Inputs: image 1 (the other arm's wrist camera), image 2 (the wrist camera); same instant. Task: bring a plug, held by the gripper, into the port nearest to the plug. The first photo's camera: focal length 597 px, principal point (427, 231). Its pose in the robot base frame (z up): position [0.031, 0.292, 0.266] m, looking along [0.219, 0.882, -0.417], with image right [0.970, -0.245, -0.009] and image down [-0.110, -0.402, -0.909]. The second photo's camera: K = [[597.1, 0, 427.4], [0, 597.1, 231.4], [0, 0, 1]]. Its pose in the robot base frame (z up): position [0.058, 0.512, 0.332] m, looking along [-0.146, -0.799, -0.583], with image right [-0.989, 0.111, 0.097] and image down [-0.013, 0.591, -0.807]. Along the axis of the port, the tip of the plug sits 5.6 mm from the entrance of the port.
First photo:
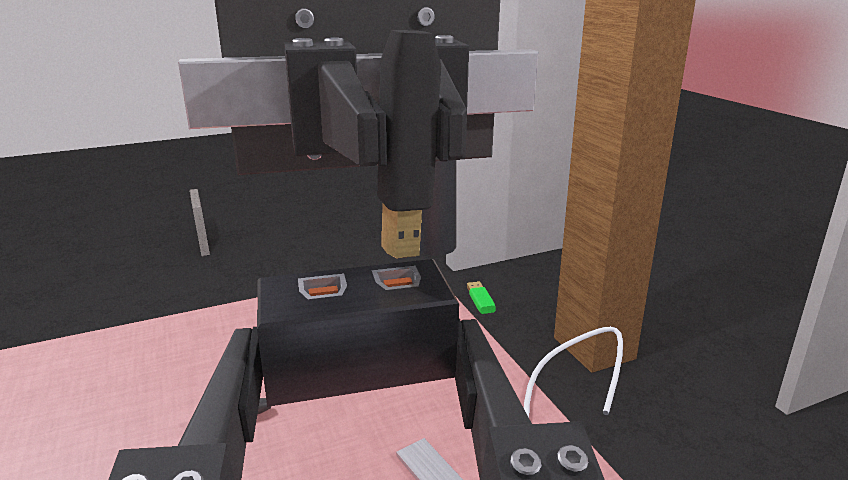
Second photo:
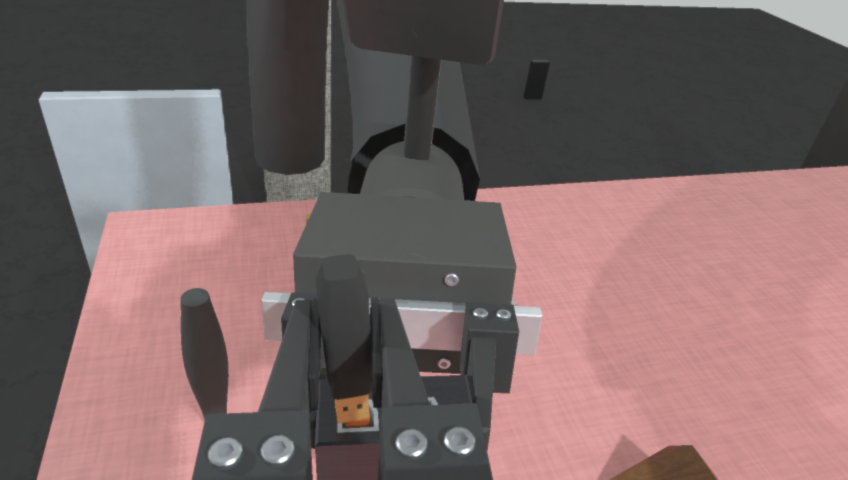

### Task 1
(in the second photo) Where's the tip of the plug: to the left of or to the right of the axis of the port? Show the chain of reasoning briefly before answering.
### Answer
Tip at (351, 409), port at (357, 415)
Gap along the axis ≈ 5.6 mm
Pushed straight in, it lands at (351, 422)
Its miss has a component of 6.0 px left
Scale that way ≈ 3.82 px/mm
Offset = 6.0 / 3.82 = 1.6 mm
=> Left

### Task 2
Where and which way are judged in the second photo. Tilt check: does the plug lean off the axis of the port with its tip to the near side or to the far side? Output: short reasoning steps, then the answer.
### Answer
Tip at (351, 409)
30 mm back along its center line: (345, 328)
If it were straight, that would be at (352, 325)
The difference has a component of 2.6 px to the near side
At about 3.19 px/mm, that's 2.6 / 3.19 = 0.8 mm
Its back end leans asin(0.8 / 30) = 2° that way, so its tip points to the far side
=> Far side

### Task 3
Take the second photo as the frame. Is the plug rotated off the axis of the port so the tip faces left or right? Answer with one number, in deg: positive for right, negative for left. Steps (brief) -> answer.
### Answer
Tip at (351, 409)
30 mm back along its center line: (345, 328)
If it were straight, that would be at (352, 325)
The difference has a component of 7.4 px left
At about 4.46 px/mm, that's 7.4 / 4.46 = 1.7 mm
Its back end leans asin(1.7 / 30) = 3° that way, so its tip points right
=> 3

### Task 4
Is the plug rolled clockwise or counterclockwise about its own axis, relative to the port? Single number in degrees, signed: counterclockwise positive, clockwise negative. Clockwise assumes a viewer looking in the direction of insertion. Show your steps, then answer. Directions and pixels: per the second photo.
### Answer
Across its tip, its midline runs from (336, 412) to (367, 406)
Matched to the port, that would run from (336, 410) to (367, 408)
So it's rolled about 7° counterclockwise
=> 7

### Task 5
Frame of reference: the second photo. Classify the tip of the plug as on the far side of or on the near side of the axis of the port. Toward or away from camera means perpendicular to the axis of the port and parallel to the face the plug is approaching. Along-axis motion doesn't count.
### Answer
Near side

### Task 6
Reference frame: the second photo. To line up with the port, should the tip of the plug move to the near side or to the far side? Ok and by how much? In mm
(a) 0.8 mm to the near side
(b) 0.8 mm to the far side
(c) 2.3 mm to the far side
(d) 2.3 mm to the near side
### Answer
c
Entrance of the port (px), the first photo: (397, 277)
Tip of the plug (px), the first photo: (402, 251)
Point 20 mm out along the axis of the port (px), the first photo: (396, 197)
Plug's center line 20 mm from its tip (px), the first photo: (405, 167)
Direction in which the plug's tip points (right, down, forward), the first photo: [-0.05, 0.93, 0.38]
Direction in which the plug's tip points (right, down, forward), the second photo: [-0.03, 0.79, 0.61]
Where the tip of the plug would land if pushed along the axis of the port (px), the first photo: (402, 272)

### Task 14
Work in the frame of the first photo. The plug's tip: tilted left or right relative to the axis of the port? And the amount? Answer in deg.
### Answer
Left, 3 deg

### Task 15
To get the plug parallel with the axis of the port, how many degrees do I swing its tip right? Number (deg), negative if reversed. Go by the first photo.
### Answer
3
